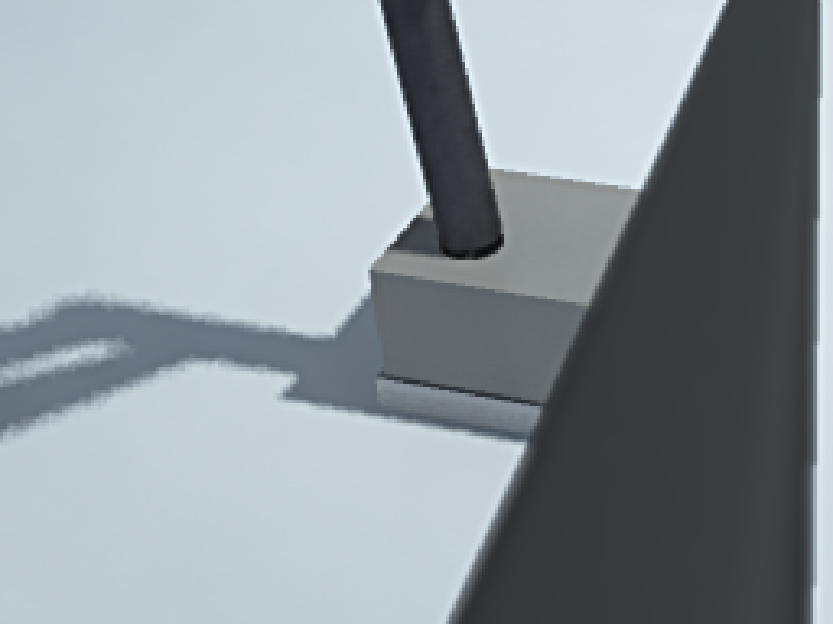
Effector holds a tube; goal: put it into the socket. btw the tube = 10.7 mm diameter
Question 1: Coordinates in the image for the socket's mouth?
(472, 242)

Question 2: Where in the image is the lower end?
(471, 236)

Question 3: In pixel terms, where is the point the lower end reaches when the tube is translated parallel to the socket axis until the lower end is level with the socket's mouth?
(472, 242)

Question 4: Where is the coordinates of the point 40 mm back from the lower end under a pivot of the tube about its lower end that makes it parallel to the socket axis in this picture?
(447, 21)

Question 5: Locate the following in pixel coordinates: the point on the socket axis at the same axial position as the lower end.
(471, 236)

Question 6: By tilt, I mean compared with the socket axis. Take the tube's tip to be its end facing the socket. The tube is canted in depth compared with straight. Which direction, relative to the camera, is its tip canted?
Toward the camera

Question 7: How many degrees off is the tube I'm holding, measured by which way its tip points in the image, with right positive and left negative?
6°

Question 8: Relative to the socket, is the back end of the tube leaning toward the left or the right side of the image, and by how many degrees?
Toward the left side, 6 degrees

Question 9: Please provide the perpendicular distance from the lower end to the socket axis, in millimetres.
0.0 mm
